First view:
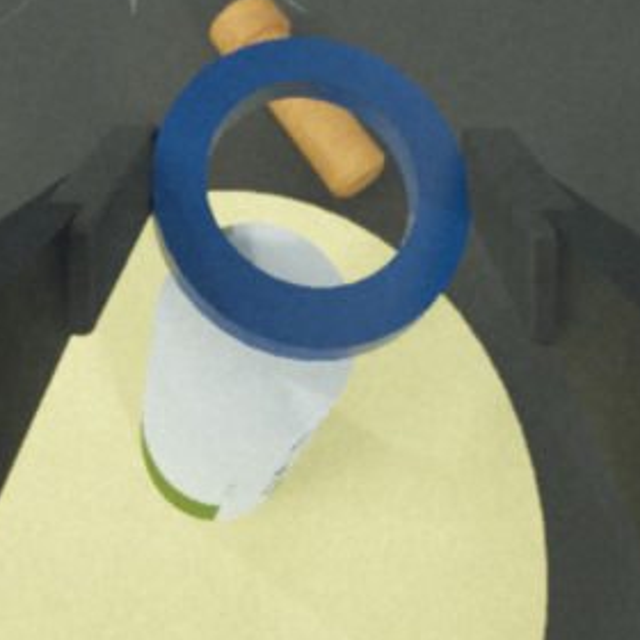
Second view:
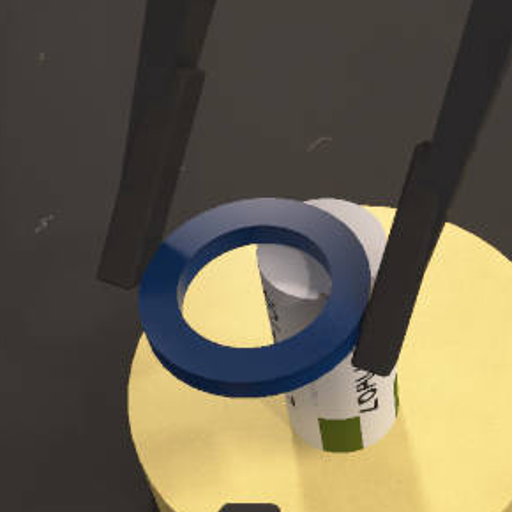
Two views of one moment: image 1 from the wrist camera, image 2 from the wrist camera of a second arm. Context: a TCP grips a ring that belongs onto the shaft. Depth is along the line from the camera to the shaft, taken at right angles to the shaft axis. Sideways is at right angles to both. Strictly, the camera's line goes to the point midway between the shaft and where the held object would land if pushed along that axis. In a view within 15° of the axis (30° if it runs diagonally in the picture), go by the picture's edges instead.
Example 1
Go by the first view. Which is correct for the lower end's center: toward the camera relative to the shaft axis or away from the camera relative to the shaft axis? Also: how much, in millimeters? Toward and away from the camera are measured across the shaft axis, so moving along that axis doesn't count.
17 mm away
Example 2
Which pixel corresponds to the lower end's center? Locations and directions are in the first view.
[306, 192]
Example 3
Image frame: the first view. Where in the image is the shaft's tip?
[256, 323]
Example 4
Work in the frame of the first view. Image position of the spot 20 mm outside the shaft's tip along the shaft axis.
[279, 261]
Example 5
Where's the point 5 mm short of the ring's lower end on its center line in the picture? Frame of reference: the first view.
[313, 175]
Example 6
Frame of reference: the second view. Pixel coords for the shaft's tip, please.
[321, 246]
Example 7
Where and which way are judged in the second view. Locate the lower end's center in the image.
[258, 301]
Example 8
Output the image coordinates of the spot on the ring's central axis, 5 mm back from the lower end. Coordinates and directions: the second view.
[254, 283]
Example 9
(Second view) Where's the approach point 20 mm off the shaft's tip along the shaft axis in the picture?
[311, 171]
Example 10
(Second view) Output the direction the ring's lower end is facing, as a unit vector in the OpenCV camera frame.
[0.05, 0.68, 0.73]
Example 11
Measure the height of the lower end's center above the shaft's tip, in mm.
1
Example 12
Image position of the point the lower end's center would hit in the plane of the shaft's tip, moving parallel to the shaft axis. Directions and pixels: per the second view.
[259, 306]
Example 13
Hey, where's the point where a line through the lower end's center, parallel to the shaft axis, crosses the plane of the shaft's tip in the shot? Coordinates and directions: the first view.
[305, 196]
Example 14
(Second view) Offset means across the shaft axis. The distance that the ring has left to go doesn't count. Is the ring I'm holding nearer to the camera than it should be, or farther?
It's nearer than it should be.
